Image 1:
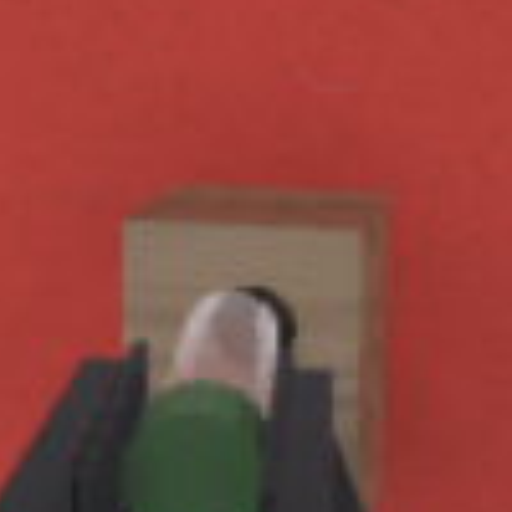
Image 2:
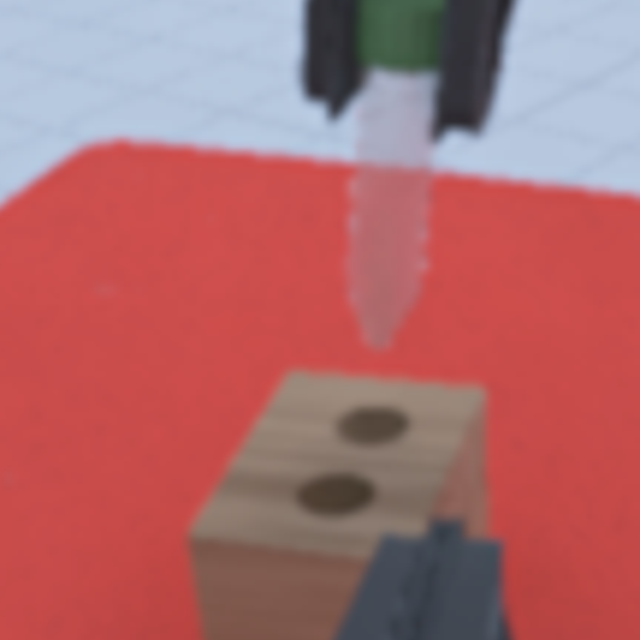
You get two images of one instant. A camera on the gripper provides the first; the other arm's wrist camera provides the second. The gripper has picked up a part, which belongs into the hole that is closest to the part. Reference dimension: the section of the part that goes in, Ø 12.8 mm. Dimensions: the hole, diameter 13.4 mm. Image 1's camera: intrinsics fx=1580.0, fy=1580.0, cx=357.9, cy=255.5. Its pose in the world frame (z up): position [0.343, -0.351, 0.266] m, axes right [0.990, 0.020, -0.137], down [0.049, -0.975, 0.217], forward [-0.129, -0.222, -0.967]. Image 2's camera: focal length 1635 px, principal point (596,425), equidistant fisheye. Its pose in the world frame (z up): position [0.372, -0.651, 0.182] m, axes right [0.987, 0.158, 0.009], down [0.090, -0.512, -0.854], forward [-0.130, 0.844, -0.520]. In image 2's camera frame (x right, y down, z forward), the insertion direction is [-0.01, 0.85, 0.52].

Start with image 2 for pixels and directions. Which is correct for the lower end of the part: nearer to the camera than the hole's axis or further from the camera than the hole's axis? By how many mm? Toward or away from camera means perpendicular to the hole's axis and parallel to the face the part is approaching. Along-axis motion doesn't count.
Further, 5.5 mm
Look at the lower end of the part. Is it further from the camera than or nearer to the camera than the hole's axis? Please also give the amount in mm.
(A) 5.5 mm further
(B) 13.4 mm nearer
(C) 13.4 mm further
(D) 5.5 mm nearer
A
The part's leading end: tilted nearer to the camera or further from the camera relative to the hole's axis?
Further
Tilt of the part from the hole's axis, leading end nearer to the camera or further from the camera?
Further
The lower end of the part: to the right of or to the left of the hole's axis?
Right
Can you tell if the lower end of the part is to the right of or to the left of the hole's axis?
Right
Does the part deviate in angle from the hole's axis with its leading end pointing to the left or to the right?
Left
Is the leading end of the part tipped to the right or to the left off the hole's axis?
Left
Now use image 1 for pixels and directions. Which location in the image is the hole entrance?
(253,327)
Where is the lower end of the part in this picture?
(237,311)
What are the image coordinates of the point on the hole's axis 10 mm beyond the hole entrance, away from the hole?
(240,344)
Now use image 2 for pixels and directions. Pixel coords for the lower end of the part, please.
(378,344)
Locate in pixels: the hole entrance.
(372,425)
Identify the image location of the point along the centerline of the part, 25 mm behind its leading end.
(389,217)
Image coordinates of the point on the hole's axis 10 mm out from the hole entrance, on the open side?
(369,375)
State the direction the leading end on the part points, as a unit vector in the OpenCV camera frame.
[-0.14, 0.82, 0.56]
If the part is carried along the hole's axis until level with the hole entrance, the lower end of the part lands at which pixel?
(382,408)
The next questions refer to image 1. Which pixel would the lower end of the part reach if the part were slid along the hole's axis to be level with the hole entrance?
(255,291)
